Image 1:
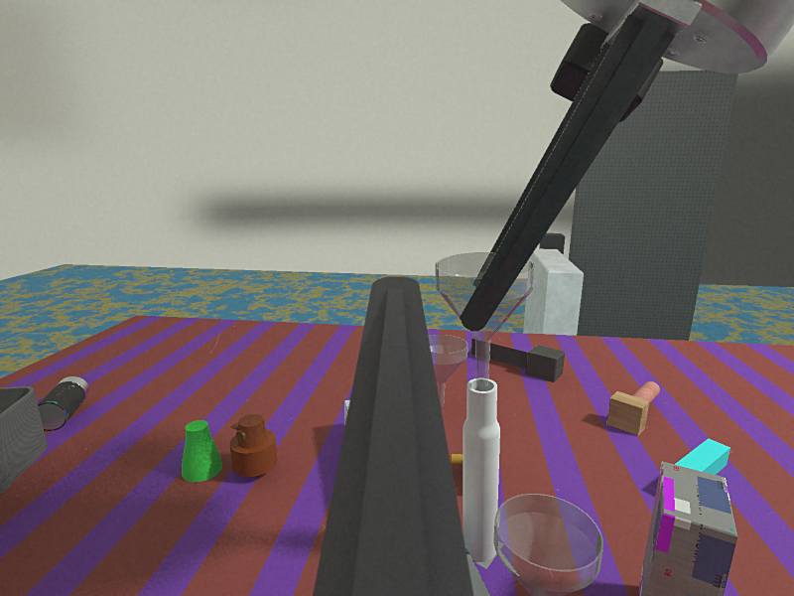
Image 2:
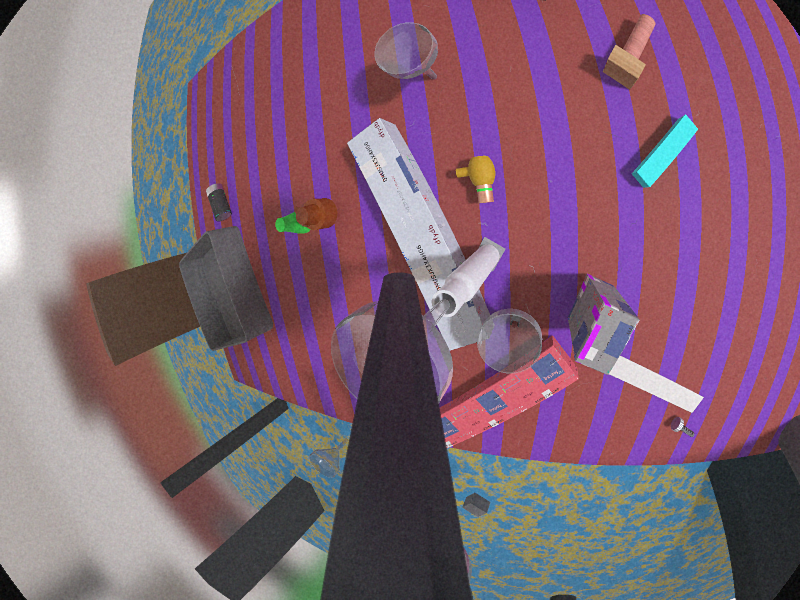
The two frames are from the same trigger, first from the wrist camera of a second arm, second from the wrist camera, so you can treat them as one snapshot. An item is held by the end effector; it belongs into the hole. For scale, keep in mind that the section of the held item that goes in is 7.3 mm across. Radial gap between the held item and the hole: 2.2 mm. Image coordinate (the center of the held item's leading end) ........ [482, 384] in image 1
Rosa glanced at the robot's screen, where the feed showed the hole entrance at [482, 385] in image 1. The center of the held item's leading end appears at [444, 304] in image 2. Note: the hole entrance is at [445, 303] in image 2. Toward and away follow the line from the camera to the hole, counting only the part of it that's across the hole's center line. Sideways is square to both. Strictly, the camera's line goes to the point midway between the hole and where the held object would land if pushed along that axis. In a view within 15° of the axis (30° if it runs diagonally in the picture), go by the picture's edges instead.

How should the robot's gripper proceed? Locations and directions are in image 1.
It's lined up and straight, so guide it straight in.
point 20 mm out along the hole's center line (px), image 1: [482, 348]
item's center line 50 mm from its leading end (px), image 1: [483, 288]
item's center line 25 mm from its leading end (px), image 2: [424, 325]
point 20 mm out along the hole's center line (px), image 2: [429, 320]
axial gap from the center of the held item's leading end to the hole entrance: 0.7 mm
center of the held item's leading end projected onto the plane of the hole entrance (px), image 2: [445, 303]
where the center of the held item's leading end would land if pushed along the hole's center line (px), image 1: [482, 385]

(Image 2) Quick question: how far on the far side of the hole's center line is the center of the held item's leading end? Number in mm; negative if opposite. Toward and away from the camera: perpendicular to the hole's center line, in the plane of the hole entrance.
0.0
